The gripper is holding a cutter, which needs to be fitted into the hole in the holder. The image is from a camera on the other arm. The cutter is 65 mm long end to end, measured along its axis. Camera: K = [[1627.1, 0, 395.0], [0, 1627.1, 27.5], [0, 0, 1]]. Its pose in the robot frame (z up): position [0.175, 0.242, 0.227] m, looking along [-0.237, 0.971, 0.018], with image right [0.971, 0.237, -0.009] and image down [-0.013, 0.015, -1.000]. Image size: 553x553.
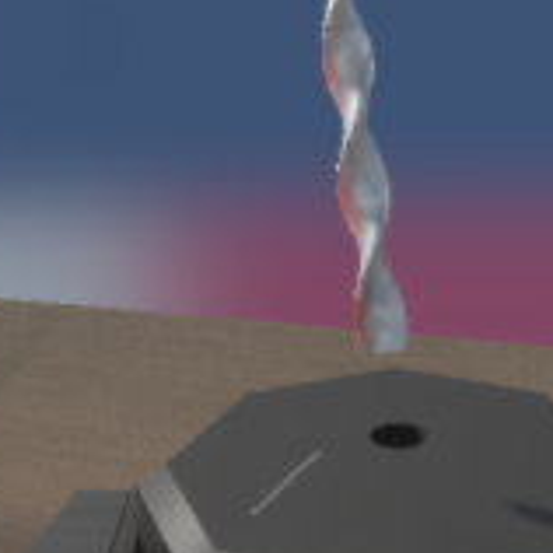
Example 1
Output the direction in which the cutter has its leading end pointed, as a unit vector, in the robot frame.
[0.14, -0.07, -0.99]
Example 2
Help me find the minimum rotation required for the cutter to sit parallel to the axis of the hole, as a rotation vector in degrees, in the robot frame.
[17, 12, 2]
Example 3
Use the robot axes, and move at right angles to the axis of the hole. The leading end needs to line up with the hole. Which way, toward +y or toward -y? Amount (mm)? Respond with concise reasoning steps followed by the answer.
Move to the right ≈ 1.1 mm, along [0.97, 0.24, -0.01]
Move away from the viewer ≈ 4.9 mm, along [-0.23, 0.94, 0.23]
y: 1.1 × 0.24 + 4.9 × 0.94 = 4.9 mm
=> 4.9 mm +y
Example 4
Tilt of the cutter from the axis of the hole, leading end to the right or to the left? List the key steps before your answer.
Leading end at (384, 351)
20 mm back along its center line: (352, 100)
If it were straight, that would be at (384, 106)
The difference has a component of 32.5 px to the left
At about 12.78 px/mm, that's 32.5 / 12.78 = 2.5 mm
Its tail end leans asin(2.5 / 20) = 7° that way, so its leading end points to the right
=> right
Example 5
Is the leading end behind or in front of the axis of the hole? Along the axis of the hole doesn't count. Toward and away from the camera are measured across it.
in front
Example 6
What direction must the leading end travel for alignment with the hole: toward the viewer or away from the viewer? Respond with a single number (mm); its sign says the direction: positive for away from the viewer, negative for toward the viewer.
4.9
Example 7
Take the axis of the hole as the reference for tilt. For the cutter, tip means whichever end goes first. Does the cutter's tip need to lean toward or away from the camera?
It needs to lean away from the camera.
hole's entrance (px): (398, 435)
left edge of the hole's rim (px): (369, 435)
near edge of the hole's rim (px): (398, 449)
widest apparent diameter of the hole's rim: 57 px
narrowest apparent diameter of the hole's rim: 26 px
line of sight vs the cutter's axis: 86 degrees
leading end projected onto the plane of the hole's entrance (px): (384, 463)
